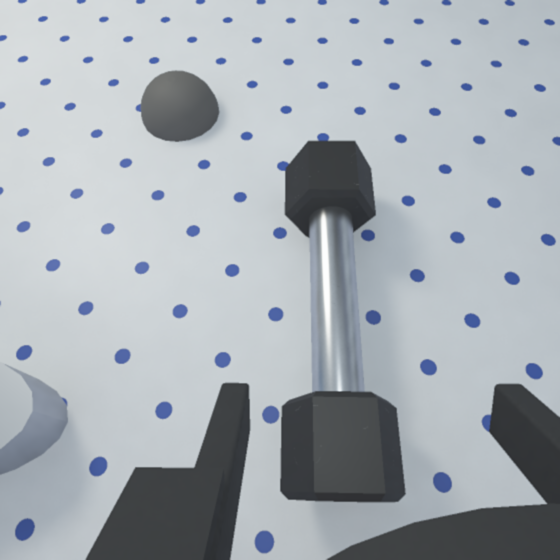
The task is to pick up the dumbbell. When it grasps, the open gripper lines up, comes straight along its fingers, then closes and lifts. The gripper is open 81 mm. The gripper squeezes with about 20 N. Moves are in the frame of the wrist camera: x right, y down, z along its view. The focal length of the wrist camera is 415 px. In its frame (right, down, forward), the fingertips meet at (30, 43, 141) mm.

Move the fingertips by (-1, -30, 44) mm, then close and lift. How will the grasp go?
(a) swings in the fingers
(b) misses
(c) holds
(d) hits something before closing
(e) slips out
b

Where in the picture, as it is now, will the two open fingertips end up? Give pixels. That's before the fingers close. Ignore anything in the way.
(254, 309) and (437, 309)

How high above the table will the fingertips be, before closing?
45 mm
